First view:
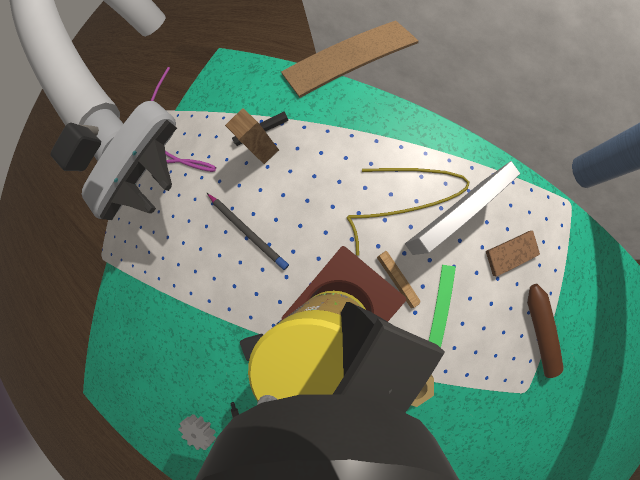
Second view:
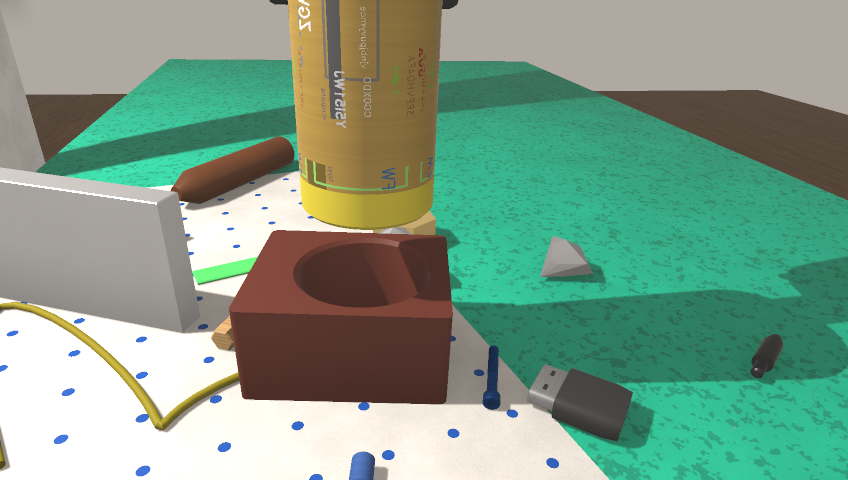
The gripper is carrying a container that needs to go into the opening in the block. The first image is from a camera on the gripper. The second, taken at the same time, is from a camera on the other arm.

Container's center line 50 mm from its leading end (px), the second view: (366, 87)
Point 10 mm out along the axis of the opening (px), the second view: (364, 249)
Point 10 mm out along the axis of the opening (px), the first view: (337, 317)
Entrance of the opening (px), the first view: (338, 315)
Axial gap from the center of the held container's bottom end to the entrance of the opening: 32.2 mm
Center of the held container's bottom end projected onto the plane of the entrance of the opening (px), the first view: (337, 317)
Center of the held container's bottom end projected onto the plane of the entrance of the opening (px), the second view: (368, 268)
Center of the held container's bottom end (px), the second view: (368, 204)
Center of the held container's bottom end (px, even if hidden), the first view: (333, 325)
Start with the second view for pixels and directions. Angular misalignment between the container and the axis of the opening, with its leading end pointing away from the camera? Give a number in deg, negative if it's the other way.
0
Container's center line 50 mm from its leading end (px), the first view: (326, 344)
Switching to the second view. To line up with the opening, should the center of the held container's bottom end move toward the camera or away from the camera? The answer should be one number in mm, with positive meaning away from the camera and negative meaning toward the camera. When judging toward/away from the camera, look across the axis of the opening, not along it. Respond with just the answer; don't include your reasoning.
-0.5
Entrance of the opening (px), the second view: (364, 268)
